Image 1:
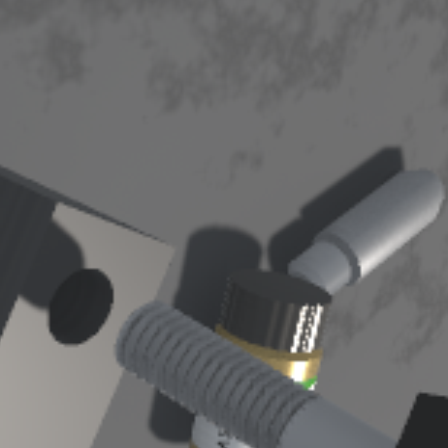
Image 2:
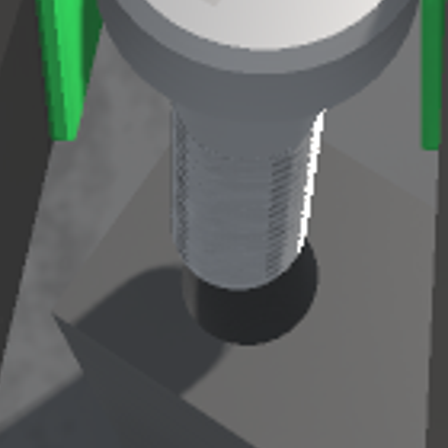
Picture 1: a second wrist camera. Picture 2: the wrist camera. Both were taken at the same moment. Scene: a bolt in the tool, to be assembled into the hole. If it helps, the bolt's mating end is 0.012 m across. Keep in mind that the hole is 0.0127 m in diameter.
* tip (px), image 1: [142, 334]
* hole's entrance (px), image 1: [81, 307]
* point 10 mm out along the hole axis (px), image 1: [128, 331]
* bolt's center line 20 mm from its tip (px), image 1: [245, 397]
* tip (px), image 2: [238, 227]
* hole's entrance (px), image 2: [249, 277]
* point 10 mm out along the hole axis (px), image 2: [240, 243]
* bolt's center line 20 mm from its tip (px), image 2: [244, 143]
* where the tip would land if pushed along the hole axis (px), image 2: [249, 268]
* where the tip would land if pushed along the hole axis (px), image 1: [85, 305]
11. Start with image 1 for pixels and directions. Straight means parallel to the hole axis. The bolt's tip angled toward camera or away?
toward
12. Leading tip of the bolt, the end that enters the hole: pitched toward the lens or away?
Toward the lens
